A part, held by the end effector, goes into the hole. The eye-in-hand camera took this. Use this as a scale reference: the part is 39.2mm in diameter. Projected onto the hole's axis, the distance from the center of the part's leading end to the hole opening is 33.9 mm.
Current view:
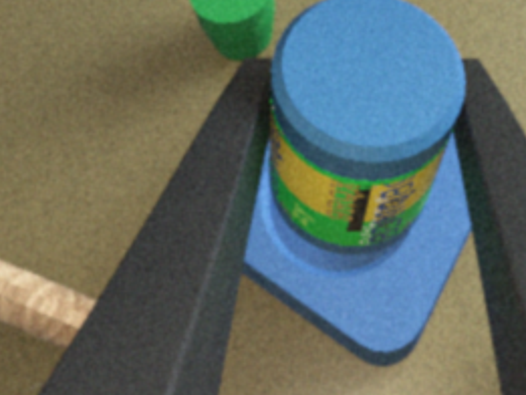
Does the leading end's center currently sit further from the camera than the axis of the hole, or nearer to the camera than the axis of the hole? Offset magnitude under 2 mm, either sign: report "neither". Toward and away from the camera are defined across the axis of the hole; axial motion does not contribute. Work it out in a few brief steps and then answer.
Leading end at (349, 173), hole at (339, 190)
Gap along the axis ≈ 33.9 mm
Pushed straight in, it lands at (351, 218)
Its miss has a component of 28.9 px nearer to the camera
Scale that way ≈ 3.7 px/mm
Offset = 28.9 / 3.7 = 7.8 mm
So: nearer
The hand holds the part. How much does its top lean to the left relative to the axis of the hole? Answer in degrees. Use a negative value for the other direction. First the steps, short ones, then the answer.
Leading end at (349, 173)
30 mm back along its center line: (361, 108)
If it were straight, that would be at (346, 121)
The difference has a component of 16.1 px to the right
At about 4.66 px/mm, that's 16.1 / 4.66 = 3.5 mm
Its top leans asin(3.5 / 30) = 7° that way, so its leading end points to the left
So: -7
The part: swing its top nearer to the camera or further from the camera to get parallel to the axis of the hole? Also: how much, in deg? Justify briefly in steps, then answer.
If it were straight, the part would be seen about 20° from end-on
It's seen about 26° from end-on
Its top leans 26 - 20 = 6° further from the camera, so its leading end points nearer to the camera
So: 6 degrees nearer
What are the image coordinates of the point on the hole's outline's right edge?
(410, 183)
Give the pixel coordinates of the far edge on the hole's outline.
(335, 121)
